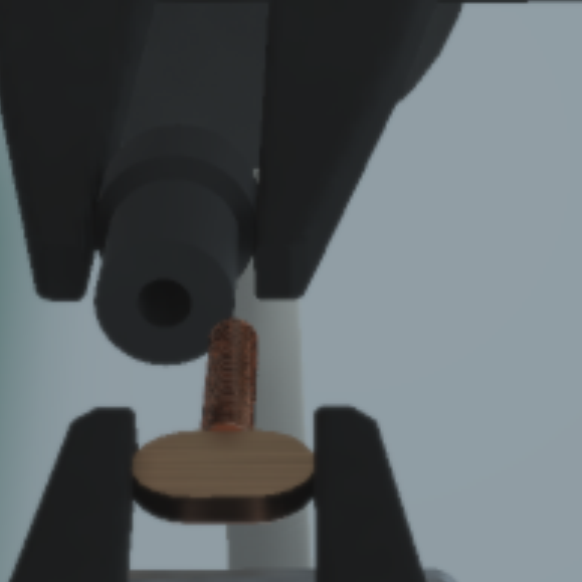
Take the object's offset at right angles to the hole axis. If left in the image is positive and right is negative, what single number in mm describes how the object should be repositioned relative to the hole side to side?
+6.0 mm
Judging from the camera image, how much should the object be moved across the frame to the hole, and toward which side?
6.0 mm toward the left
